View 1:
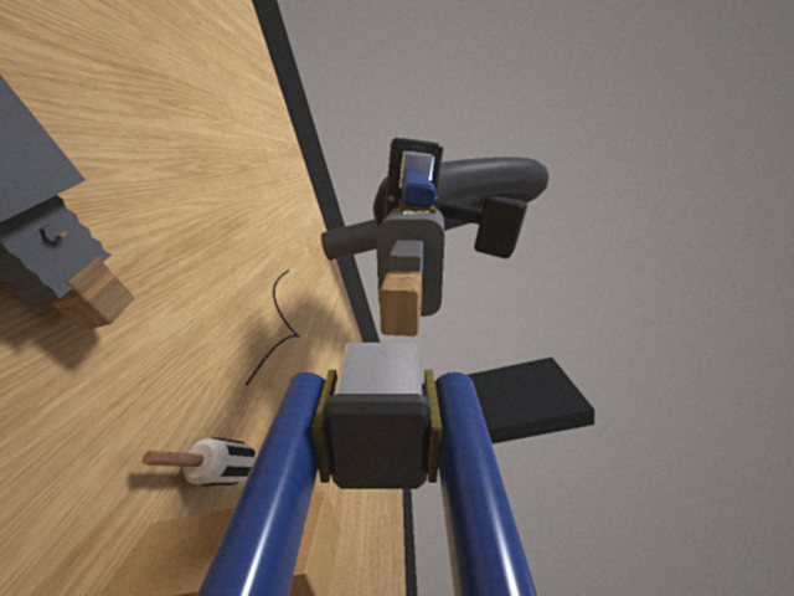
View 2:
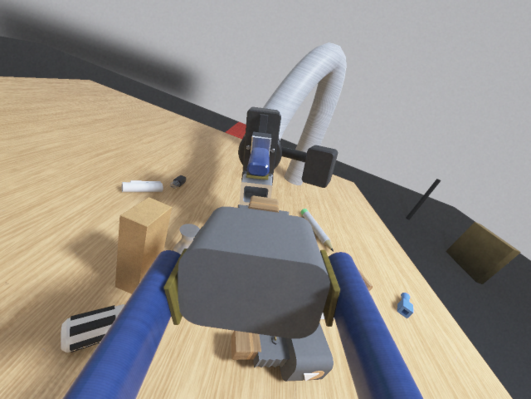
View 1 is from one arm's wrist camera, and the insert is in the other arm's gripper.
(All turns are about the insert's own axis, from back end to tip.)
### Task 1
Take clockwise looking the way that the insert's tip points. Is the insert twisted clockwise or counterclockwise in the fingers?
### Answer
Clockwise

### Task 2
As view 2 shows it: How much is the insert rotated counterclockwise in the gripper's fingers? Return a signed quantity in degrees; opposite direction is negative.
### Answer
-7
